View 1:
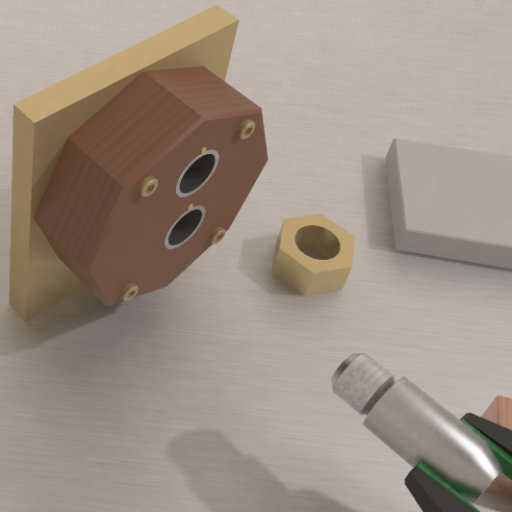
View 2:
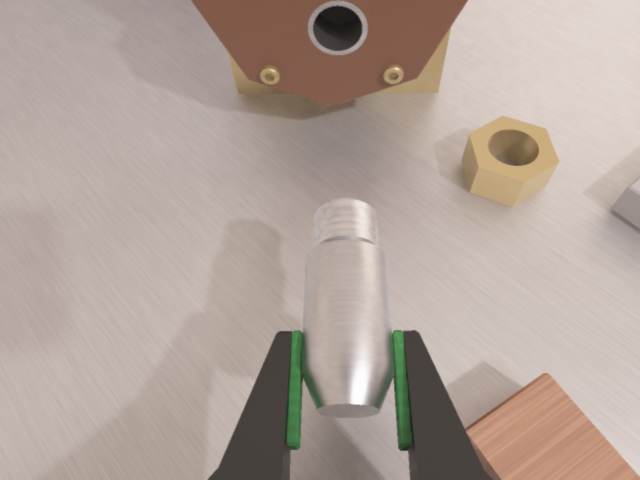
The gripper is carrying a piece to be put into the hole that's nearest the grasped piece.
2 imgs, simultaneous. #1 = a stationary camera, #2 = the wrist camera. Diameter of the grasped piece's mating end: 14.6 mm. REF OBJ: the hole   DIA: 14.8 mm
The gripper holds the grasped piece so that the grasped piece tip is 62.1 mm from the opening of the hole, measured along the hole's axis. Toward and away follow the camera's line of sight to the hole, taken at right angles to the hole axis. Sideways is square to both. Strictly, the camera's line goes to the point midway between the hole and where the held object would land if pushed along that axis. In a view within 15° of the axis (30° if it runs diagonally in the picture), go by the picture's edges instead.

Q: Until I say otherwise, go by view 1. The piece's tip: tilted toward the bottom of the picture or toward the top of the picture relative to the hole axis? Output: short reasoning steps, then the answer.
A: Tip at (342, 367)
30 mm back along its center line: (434, 442)
If it were straight, that would be at (431, 445)
The difference has a component of 4.3 px toward the top of the picture
At about 3.69 px/mm, that's 4.3 / 3.69 = 1.2 mm
Its rear end leans asin(1.2 / 30) = 2° that way, so its tip points toward the bottom of the picture
So: Down

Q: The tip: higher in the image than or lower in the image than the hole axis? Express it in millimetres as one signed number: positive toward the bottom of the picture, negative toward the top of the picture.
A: 0.2

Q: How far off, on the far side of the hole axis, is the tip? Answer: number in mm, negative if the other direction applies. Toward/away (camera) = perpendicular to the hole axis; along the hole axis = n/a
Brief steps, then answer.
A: View 1: tip at (342, 367), hole at (185, 227)
View 2: tip at (345, 210), hole at (337, 29)
Let g be the gap along the axis, d the offset away from view 1's camera, and s the offset downward in view 1
s ≈ 0.2 mm
In view 1 it looks 59.9 mm out along the axis: 0.92 g + 0.39 d = 59.9
In view 2 it looks 4.4 mm across the axis (right is positive): 0.65 d - 0.76 s = 4.4
Solving: g = 62.1 mm, d = 7.0 mm
So: 7.0
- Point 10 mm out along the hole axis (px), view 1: (207, 247)
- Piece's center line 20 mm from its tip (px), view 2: (346, 285)
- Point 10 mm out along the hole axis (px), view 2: (336, 50)
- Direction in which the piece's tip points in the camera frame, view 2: [0.02, -0.84, 0.54]
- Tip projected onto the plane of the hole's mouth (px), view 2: (351, 46)
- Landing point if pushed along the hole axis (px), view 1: (191, 233)

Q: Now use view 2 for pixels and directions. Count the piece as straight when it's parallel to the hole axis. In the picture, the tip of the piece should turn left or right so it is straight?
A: right
